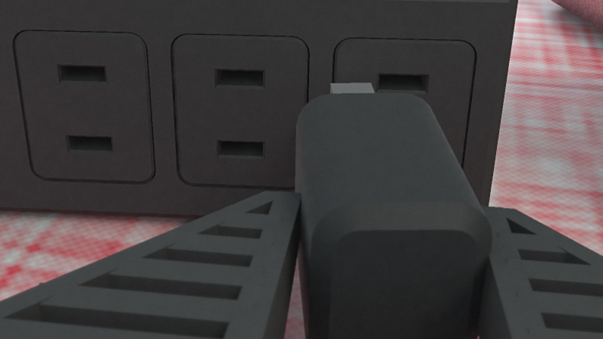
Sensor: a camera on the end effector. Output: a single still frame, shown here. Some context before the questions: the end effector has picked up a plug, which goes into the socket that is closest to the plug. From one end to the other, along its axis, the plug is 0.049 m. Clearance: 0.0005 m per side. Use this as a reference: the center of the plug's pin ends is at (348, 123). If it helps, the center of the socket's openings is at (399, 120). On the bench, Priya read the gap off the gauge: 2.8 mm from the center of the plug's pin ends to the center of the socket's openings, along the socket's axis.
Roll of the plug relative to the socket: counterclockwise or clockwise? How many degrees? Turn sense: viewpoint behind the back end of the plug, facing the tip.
0 deg
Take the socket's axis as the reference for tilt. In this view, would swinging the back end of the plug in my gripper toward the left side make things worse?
No
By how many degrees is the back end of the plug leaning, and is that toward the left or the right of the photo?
5°, toward the right.
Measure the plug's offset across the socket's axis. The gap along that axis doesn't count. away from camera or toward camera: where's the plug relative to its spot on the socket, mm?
toward camera, 1.6 mm
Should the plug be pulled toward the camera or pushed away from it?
pushed
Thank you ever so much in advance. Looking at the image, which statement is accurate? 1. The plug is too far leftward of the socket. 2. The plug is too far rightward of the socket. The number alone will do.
1
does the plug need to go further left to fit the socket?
no
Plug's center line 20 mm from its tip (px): (364, 183)
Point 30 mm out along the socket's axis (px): (415, 215)
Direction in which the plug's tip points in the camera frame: [-0.01, -0.45, 0.89]
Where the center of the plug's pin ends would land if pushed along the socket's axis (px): (348, 116)
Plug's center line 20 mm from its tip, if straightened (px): (350, 183)
